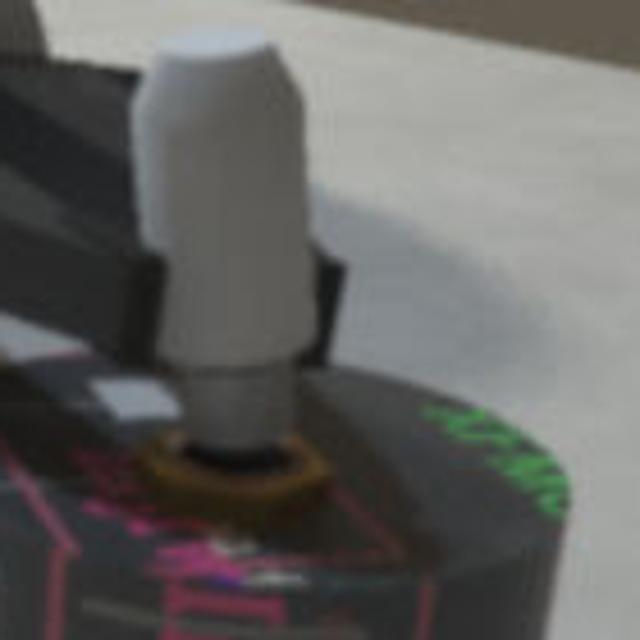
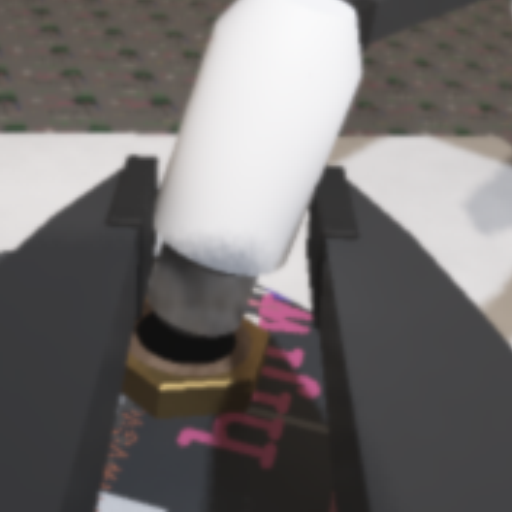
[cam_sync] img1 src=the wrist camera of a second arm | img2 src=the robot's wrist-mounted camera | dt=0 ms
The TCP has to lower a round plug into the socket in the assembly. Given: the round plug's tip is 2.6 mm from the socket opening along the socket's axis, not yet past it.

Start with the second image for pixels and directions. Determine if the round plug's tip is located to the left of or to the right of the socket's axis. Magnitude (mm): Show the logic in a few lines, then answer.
Tip at (189, 316), socket at (186, 335)
Gap along the axis ≈ 2.6 mm
Pushed straight in, it lands at (187, 331)
Its miss has a component of 0.4 px right
Scale that way ≈ 6.92 px/mm
Offset = 0.4 / 6.92 = 0.1 mm
Final answer: Right, 0.1 mm

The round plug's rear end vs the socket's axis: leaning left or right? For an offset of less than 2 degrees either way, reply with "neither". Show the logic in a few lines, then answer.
Tip at (189, 316)
30 mm back along its center line: (257, 133)
If it were straight, that would be at (217, 123)
The difference has a component of 40.4 px right
At about 7.43 px/mm, that's 40.4 / 7.43 = 5.4 mm
Its rear end leans asin(5.4 / 30) = 10° that way, so its tip points left
Final answer: Right
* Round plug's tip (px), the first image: (240, 438)
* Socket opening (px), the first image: (235, 455)
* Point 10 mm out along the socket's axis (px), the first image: (242, 380)
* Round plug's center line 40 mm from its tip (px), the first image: (219, 127)
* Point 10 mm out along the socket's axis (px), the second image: (195, 274)
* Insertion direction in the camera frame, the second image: [-0.14, 0.94, 0.32]
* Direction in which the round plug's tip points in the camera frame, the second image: [-0.32, 0.89, 0.32]
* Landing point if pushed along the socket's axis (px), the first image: (238, 457)
